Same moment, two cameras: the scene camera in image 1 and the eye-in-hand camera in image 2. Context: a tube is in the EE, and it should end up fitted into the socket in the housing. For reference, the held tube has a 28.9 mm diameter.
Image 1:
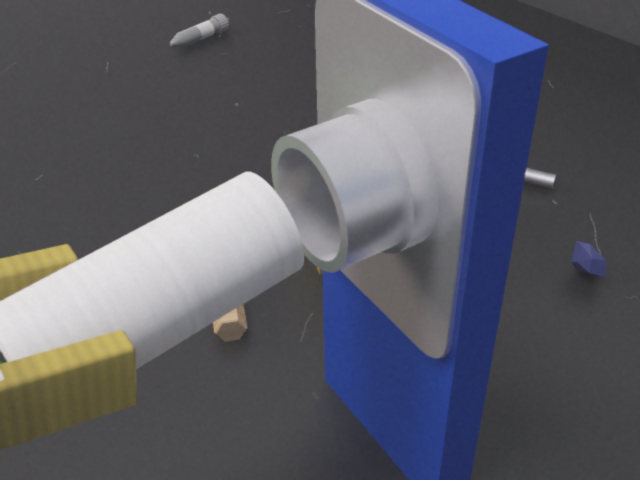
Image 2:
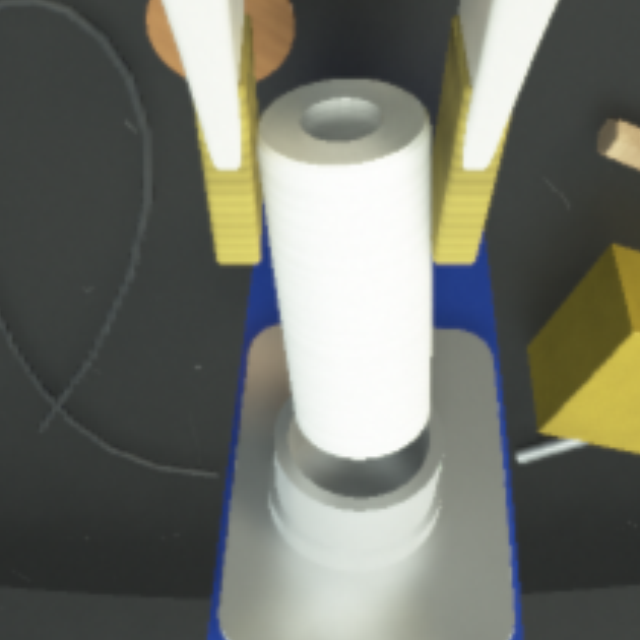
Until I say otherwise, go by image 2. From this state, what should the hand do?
Swing the tube's back end 5° right and 5° towards the camera, pivoting on its tip. Move the tube 1.0 mm towards the camera. Then slide it straight in.
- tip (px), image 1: [270, 222]
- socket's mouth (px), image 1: [307, 205]
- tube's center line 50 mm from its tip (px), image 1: [96, 321]
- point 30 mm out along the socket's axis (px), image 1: [204, 245]
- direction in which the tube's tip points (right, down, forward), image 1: [0.78, -0.47, 0.40]
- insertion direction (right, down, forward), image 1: [0.84, -0.35, 0.41]
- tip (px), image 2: [362, 404]
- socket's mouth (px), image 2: [359, 436]
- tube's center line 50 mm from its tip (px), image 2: [349, 220]
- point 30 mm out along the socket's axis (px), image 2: [365, 354]
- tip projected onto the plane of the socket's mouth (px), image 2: [360, 432]
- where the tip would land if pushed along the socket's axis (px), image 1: [307, 207]
